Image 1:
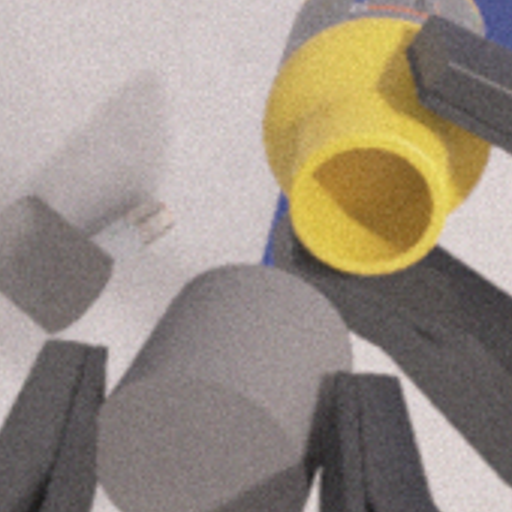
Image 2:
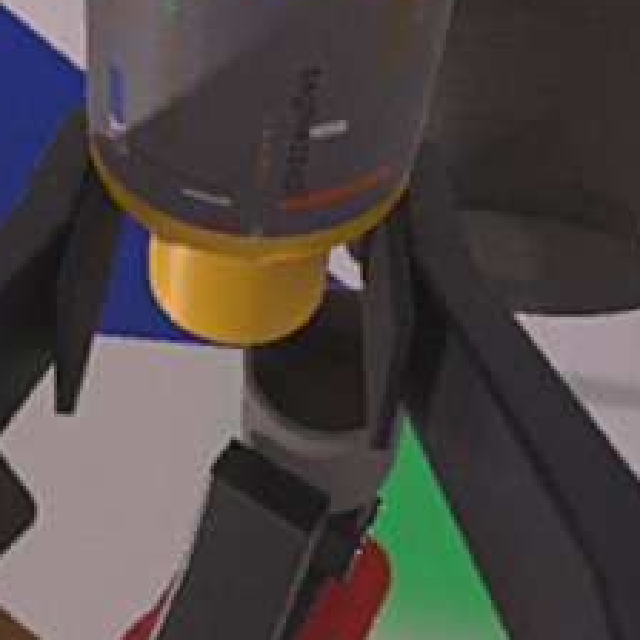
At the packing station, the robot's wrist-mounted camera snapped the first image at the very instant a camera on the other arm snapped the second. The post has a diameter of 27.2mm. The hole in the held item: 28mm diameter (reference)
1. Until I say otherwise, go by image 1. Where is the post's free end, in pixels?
(367, 206)

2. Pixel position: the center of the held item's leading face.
(257, 348)

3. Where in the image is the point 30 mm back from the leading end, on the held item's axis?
(198, 465)

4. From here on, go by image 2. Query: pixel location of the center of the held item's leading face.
(329, 357)

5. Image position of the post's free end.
(237, 272)

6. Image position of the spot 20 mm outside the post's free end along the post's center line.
(229, 349)

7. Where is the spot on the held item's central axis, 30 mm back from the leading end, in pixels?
(319, 432)

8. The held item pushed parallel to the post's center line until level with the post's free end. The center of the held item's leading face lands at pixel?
(350, 251)

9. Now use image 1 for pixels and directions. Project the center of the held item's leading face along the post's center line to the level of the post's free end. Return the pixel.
(279, 259)

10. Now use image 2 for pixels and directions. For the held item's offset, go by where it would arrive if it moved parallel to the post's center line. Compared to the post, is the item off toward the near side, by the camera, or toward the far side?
Toward the far side, 8.1 mm.

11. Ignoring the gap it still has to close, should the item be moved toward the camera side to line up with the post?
Yes

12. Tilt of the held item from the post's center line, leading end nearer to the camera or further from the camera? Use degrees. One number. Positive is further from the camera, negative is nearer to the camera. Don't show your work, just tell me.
-7.3

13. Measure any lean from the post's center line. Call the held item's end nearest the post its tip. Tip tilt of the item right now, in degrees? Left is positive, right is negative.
+2.4°

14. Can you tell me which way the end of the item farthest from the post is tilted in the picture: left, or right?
Right

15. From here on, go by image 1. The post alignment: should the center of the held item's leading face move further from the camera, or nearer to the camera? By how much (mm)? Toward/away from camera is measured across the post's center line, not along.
nearer, 13.4 mm
